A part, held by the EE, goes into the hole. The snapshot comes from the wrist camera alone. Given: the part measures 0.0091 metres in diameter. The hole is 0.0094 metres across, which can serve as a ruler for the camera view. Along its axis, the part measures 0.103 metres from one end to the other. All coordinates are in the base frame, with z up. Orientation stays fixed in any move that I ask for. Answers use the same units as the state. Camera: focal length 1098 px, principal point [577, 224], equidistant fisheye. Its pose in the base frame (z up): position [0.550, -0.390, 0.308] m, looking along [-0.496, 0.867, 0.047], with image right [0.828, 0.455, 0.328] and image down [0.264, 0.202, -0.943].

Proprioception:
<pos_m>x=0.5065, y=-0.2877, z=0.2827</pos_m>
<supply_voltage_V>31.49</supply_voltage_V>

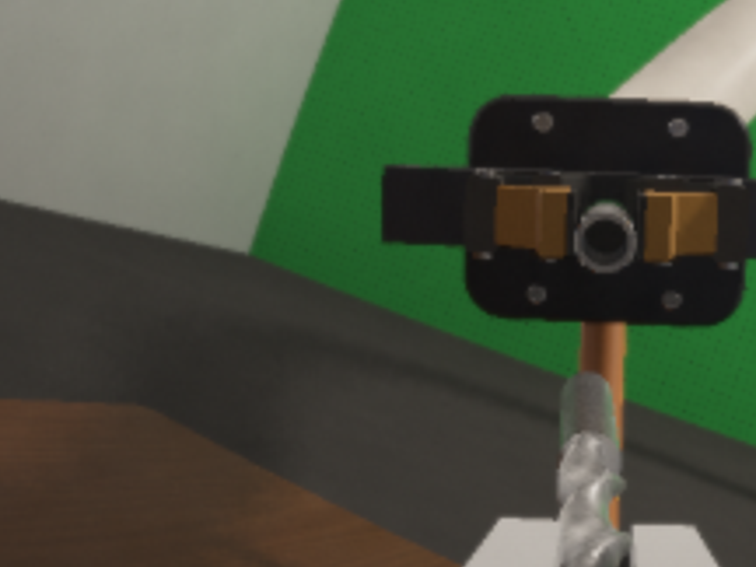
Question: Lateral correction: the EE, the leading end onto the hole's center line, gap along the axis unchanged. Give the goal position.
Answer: x=0.5032, y=-0.2932, z=0.3079
